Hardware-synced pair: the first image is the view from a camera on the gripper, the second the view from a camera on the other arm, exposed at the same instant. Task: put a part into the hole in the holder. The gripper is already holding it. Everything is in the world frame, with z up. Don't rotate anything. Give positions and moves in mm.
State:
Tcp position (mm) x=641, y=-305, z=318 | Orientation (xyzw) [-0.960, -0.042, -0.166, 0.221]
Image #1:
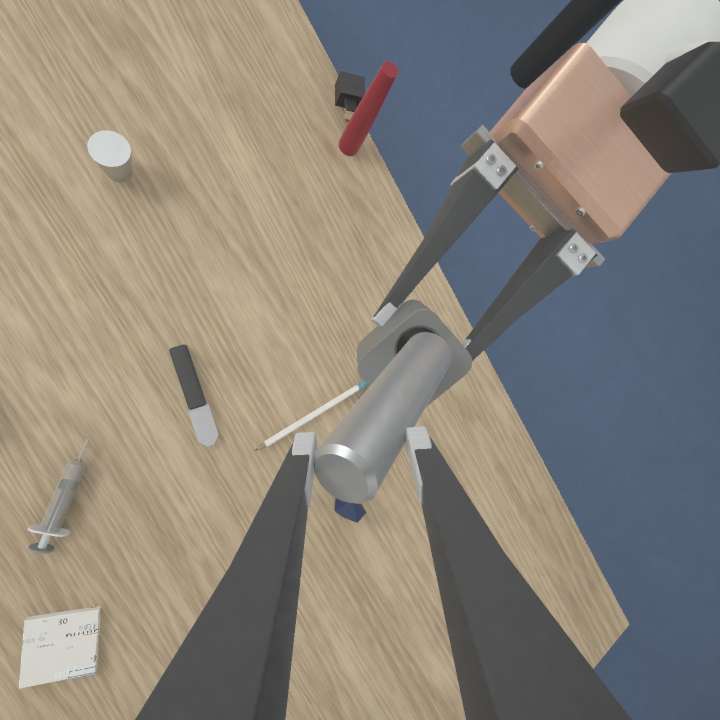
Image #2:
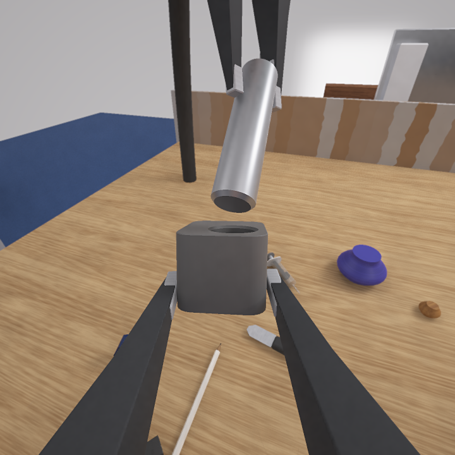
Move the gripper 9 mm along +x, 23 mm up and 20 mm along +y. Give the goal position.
x=650, y=-285, z=341
